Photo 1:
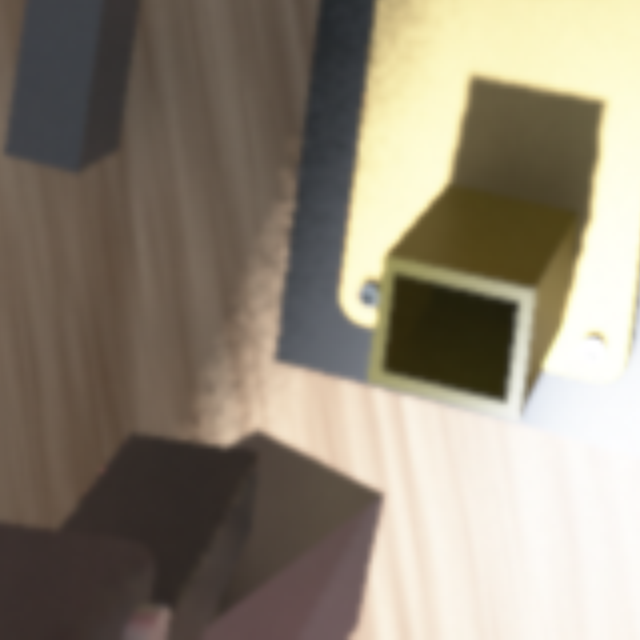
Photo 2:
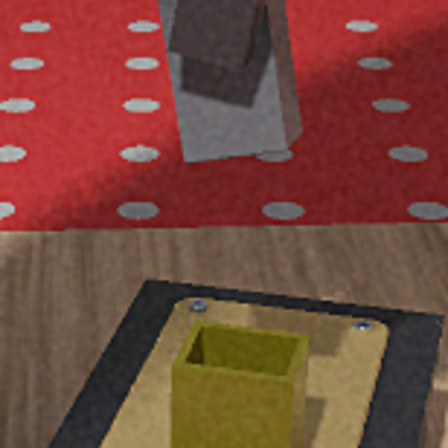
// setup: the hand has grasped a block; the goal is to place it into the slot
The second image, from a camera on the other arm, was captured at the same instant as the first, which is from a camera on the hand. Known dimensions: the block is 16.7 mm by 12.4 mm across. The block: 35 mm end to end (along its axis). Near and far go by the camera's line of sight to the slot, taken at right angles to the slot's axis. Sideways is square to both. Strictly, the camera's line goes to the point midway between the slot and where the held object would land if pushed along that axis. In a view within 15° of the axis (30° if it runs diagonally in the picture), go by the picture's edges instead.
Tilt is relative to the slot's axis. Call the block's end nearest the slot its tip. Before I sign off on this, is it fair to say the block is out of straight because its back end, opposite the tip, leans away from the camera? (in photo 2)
Yes

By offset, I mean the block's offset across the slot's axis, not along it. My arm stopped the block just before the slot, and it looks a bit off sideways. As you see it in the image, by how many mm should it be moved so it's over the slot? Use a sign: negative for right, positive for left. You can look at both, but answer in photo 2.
-1.4 mm

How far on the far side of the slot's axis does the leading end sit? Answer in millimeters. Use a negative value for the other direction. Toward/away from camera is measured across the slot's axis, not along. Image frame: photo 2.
1.0

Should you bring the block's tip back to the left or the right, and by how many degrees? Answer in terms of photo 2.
The left, 12°

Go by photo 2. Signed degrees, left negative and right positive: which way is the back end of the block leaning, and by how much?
-12°

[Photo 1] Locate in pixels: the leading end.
(307, 524)

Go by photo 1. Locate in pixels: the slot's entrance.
(450, 337)

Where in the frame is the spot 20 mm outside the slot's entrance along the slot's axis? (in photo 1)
(389, 430)

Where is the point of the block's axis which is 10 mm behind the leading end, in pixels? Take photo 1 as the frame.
(238, 573)

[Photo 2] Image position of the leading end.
(244, 149)

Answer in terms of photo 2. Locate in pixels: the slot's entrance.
(242, 350)

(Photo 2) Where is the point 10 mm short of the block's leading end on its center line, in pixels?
(235, 86)

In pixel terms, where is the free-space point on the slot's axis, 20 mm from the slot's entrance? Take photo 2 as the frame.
(248, 247)

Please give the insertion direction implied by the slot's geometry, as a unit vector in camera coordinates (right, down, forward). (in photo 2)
[0.01, 0.79, 0.61]

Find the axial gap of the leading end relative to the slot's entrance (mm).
37.1

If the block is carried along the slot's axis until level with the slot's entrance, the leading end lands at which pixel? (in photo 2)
(234, 347)

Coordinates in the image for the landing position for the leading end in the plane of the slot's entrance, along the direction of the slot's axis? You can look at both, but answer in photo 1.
(439, 329)
